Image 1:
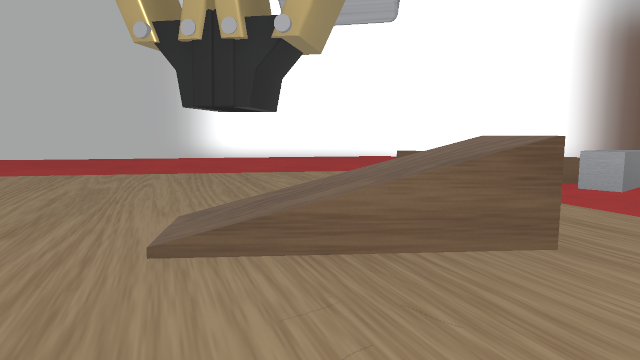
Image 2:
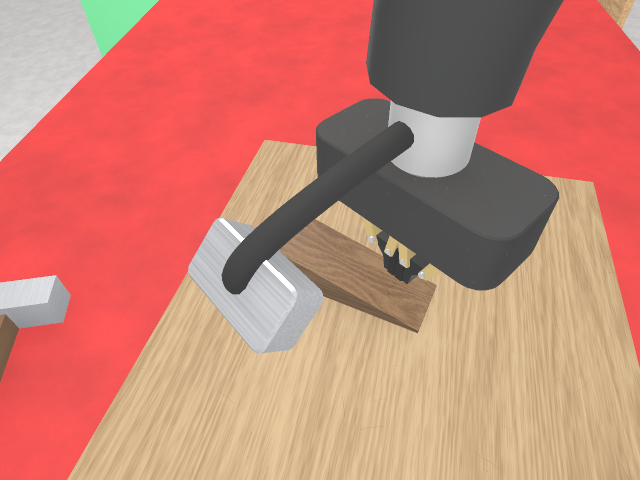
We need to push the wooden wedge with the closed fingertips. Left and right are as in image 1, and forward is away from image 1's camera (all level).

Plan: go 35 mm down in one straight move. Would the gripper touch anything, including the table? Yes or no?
Yes
